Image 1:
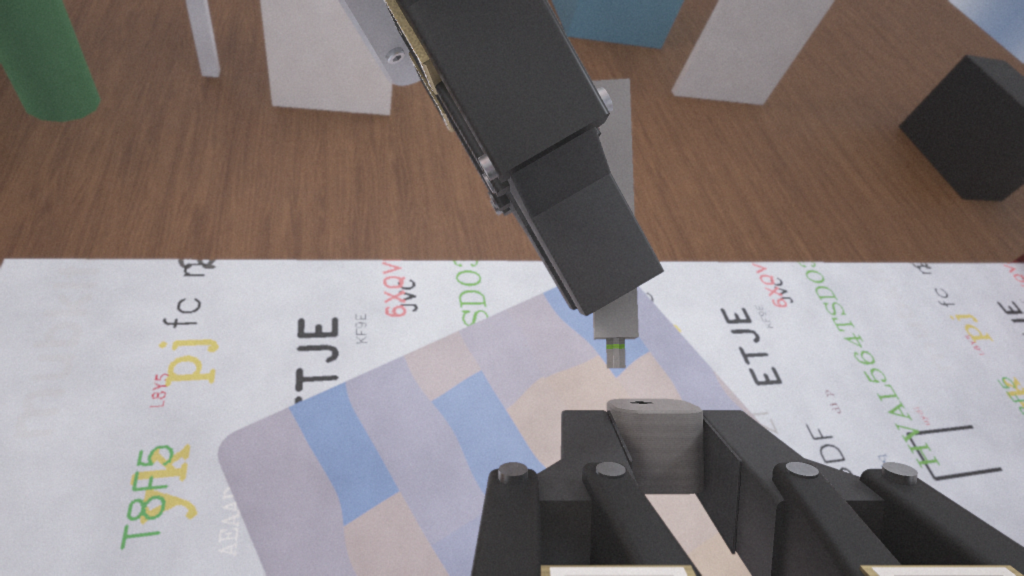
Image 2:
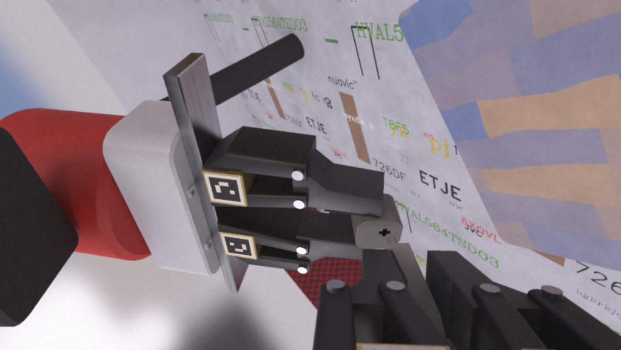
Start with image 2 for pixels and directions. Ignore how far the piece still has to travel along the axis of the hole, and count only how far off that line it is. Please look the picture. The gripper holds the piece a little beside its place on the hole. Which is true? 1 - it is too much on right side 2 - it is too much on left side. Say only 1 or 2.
1

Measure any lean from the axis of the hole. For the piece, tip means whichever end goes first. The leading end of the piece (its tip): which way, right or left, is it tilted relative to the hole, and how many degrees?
Left, 4.6°

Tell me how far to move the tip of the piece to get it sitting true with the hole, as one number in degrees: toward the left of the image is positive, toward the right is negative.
-4.6°

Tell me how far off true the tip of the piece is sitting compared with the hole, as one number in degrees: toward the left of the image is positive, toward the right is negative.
4.6°

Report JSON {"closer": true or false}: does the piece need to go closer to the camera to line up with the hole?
{"closer": false}

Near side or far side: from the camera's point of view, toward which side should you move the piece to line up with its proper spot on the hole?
Far side
